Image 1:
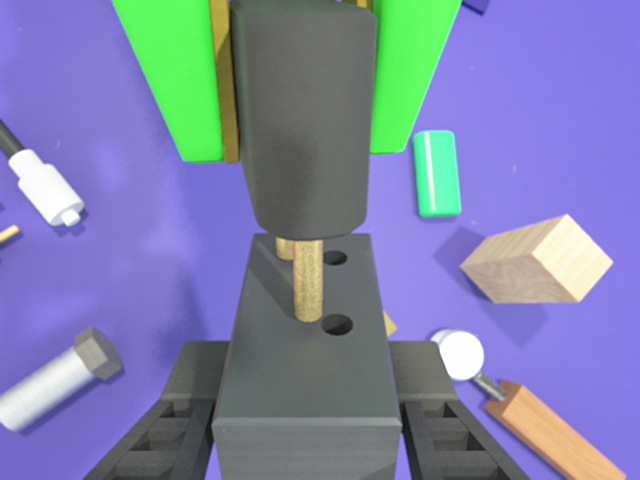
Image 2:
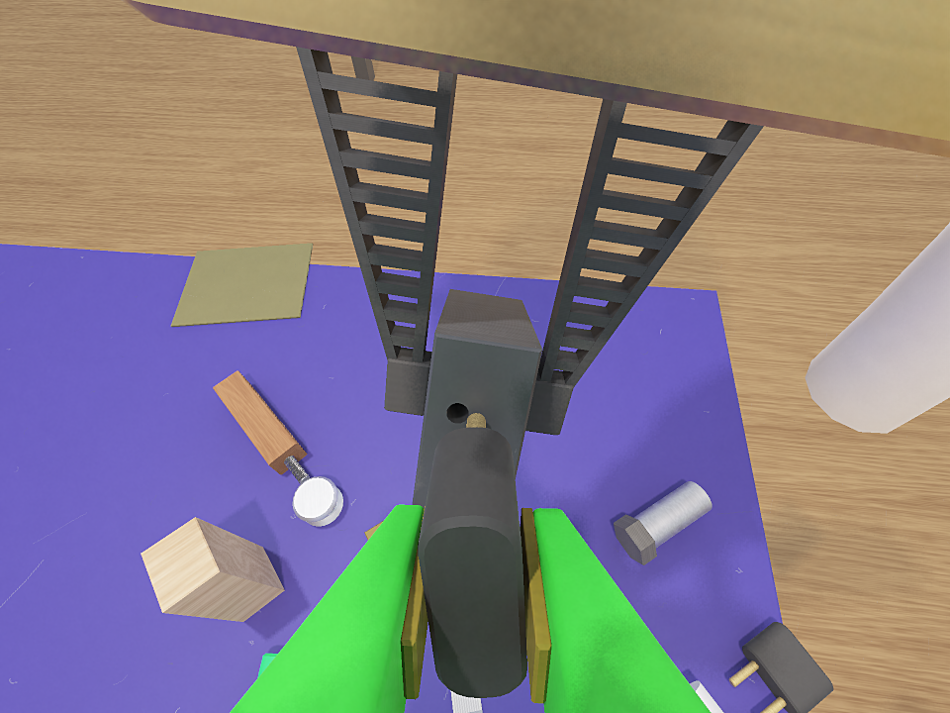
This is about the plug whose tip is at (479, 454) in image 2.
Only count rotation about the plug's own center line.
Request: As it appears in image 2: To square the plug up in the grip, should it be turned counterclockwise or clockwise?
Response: Clockwise

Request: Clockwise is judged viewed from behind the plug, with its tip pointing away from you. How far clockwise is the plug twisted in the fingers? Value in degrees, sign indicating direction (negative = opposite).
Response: -5
